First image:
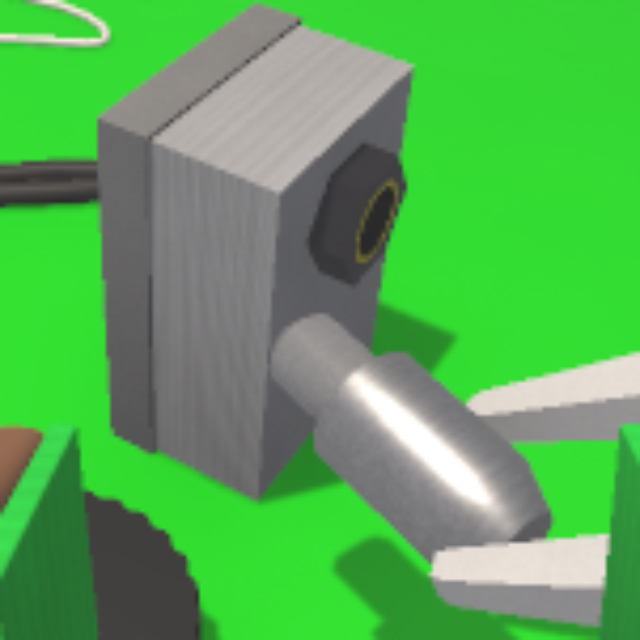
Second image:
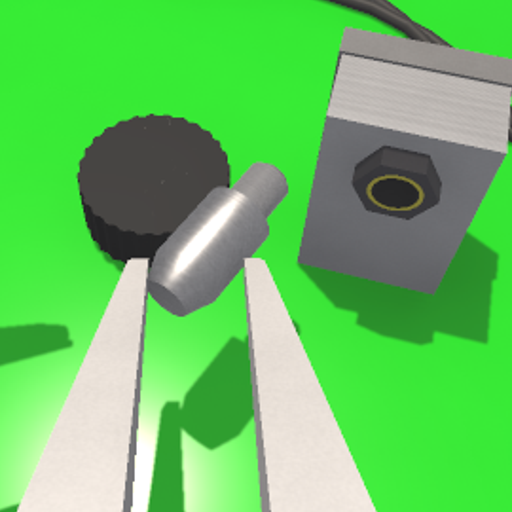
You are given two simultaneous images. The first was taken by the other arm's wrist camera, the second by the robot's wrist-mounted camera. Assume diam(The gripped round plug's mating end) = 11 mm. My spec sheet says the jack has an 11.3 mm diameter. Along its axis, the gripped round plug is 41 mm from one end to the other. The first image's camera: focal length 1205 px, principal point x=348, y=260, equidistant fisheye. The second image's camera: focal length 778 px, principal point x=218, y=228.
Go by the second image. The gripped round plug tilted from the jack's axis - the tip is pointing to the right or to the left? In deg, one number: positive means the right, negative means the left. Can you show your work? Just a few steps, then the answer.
Tip at x=273, y=175
30 mm back along its center line: x=197, y=262
If it were straight, that would be at x=242, y=280
The difference has a component of 48.8 px to the left
At about 4.51 px/mm, that's 48.8 / 4.51 = 10.8 mm
Its back end leans asin(10.8 / 30) = 21° that way, so its tip points to the right
Answer: 21
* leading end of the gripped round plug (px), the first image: x=295, y=341
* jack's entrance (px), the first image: x=376, y=222
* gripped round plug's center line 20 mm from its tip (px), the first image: x=396, y=435
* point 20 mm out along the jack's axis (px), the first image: x=499, y=272
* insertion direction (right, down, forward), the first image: [-0.88, -0.37, 0.31]
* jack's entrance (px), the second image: x=395, y=193
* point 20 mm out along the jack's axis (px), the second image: x=382, y=262
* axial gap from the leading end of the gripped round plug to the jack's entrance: 2.9 mm
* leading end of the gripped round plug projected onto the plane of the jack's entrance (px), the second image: x=275, y=166
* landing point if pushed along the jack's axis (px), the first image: x=276, y=332
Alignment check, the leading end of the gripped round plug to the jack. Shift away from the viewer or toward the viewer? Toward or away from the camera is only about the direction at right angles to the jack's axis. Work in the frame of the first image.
away
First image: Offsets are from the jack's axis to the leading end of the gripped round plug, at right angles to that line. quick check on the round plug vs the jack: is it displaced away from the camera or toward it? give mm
toward the camera, 21.3 mm
